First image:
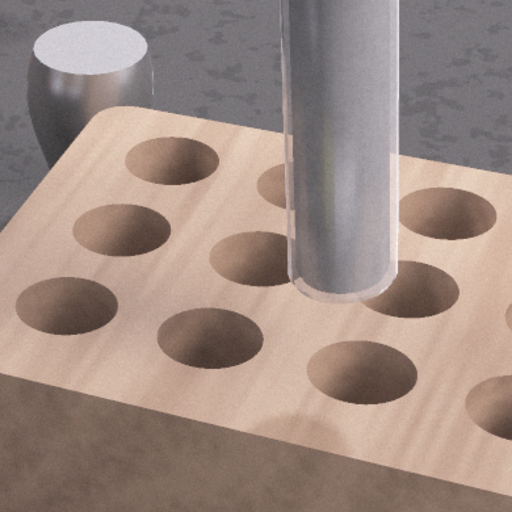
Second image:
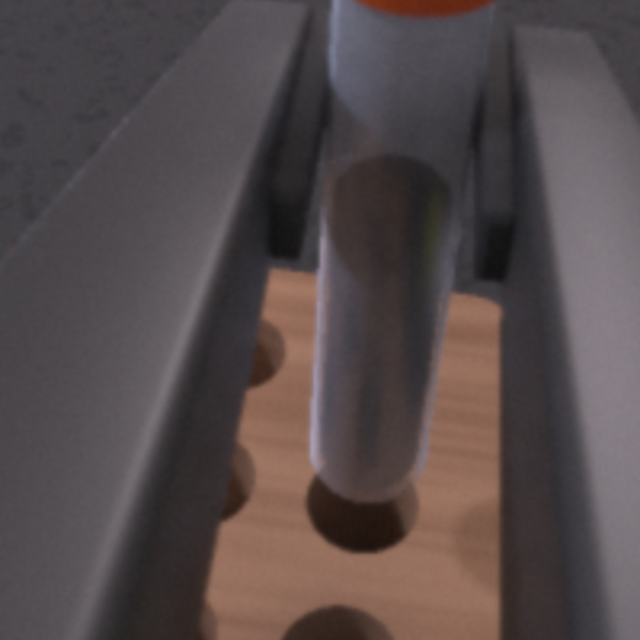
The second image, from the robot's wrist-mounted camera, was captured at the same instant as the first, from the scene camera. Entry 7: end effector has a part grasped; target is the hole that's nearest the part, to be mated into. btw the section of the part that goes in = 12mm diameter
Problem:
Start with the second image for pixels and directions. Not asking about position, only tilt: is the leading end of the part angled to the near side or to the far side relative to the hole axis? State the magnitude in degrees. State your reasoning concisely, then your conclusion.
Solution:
If it were straight, the part would be seen about 38° from end-on
It's seen about 32° from end-on
Its upper end leans 38 - 32 = 6° to the near side, so its leading end points to the far side
Answer: 6 deg to the far side
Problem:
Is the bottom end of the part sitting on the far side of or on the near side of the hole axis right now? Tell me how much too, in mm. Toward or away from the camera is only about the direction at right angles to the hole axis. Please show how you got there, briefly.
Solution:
The second image: leading end at (368, 453), hole at (362, 501)
The first image: leading end at (342, 277), hole at (361, 371)
Let g be the gap along the axis, d the offset away from the second image's camera, and s the offset to the right in the second image
s ≈ 0.1 mm
In the second image it looks 4.6 mm out along the axis: 0.58 g + 0.81 d = 4.6
In the first image it looks 10.4 mm out along the axis: 0.81 g - 0.11 d - 0.58 s = 10.4
Solving: g = 12.5 mm, d = -3.2 mm
Answer: 3.2 mm to the near side
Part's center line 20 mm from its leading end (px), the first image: (340, 119)
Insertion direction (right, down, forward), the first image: [0.07, 0.77, 0.63]
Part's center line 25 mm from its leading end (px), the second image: (383, 296)
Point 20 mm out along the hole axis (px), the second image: (374, 377)
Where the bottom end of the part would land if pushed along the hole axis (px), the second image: (360, 528)
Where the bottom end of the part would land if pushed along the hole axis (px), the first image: (333, 366)
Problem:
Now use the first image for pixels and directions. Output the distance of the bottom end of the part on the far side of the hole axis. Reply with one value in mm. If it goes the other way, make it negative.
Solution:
0.5
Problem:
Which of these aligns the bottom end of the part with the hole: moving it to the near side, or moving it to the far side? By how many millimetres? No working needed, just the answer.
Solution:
0.5 mm to the near side
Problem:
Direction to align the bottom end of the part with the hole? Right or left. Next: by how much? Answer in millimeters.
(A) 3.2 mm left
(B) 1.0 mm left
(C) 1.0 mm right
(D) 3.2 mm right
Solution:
D
